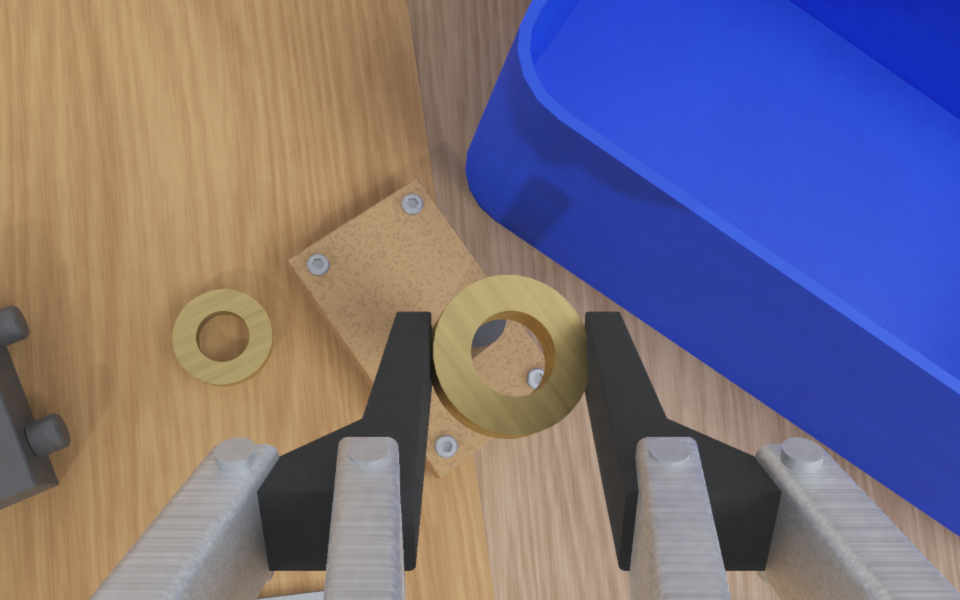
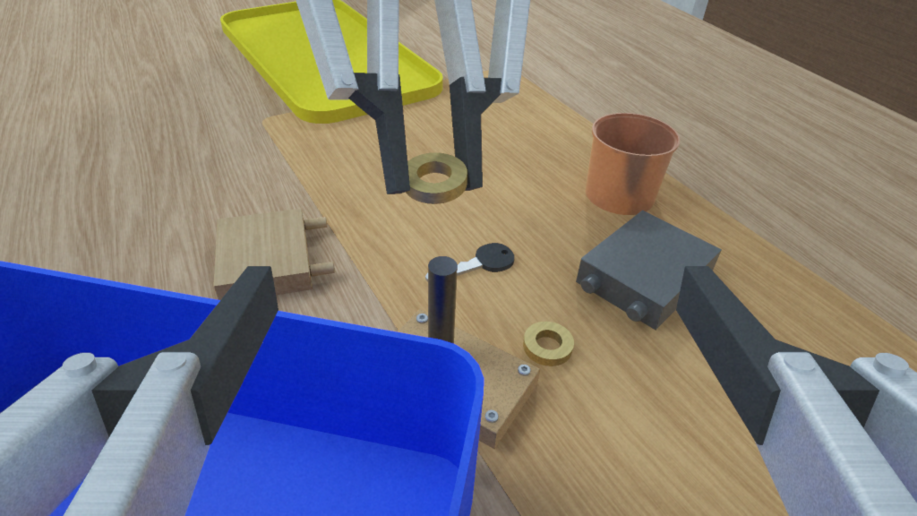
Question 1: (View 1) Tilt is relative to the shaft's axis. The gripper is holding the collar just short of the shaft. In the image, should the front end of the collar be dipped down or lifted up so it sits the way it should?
up
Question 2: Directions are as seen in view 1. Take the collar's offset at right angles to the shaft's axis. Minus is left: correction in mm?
0.7 mm
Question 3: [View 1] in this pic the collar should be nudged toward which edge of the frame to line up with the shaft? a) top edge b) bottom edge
a
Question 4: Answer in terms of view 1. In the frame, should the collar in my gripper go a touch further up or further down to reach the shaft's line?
up
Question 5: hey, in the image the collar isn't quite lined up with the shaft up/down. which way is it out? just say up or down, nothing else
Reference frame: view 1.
down
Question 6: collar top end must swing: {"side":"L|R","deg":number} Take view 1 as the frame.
{"side":"L","deg":3}
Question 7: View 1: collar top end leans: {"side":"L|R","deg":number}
{"side":"R","deg":3}
